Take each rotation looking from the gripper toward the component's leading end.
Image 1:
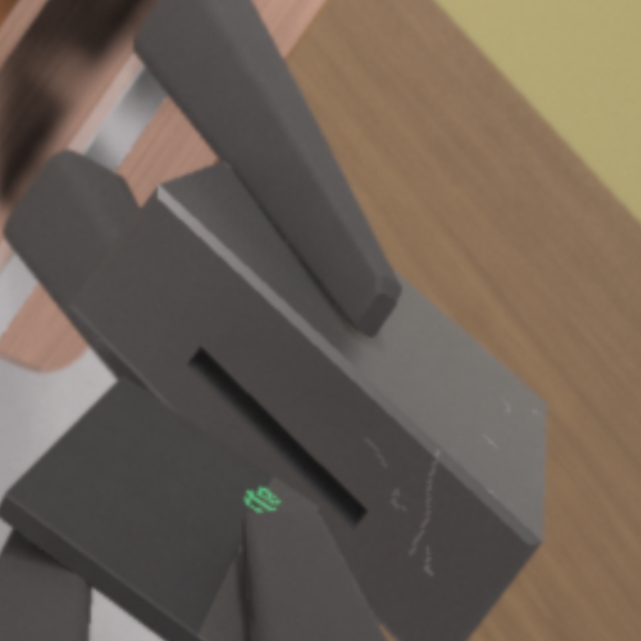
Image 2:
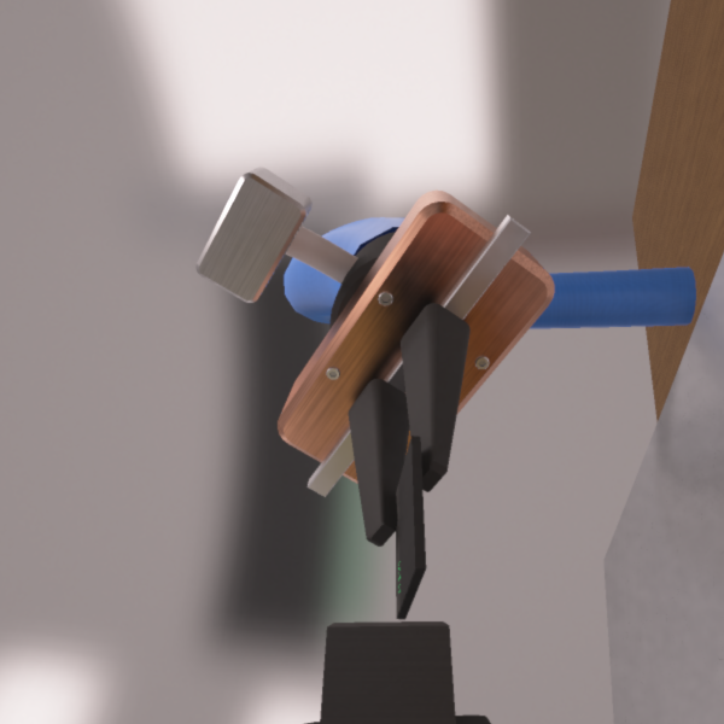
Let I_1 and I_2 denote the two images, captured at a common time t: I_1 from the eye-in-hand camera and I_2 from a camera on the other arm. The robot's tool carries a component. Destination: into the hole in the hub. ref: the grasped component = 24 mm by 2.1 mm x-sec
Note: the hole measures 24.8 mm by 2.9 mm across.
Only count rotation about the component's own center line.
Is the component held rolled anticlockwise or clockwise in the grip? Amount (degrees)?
Clockwise, 27 deg
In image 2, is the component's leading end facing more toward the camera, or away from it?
Toward
